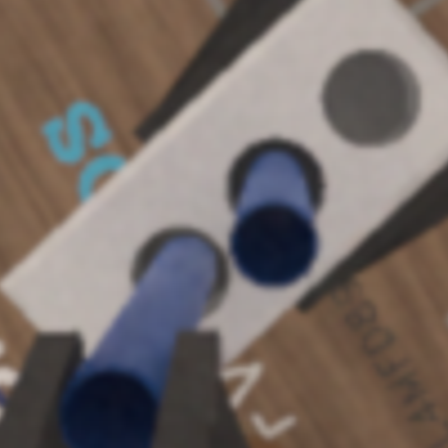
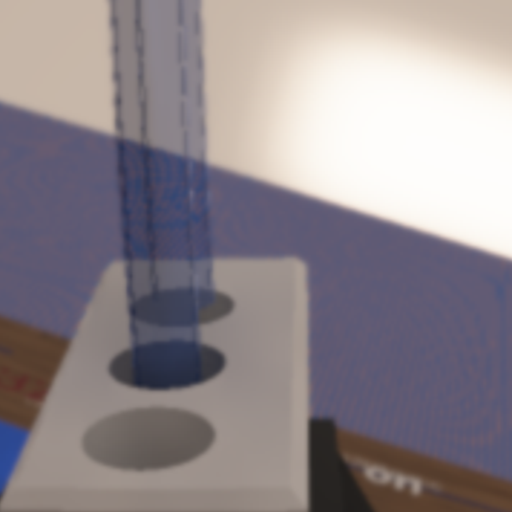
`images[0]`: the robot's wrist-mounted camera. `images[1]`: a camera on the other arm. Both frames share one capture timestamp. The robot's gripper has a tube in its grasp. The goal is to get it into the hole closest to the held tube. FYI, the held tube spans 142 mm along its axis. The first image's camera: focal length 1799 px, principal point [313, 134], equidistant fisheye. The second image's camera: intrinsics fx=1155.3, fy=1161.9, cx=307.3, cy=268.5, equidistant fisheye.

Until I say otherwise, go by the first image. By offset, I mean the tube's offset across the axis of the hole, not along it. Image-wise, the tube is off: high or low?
High
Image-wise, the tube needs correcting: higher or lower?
Lower
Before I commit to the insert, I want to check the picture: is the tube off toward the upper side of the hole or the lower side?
It's off toward the upper side in the picture.
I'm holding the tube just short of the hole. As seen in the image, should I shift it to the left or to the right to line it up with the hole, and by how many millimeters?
To the left, 1 mm
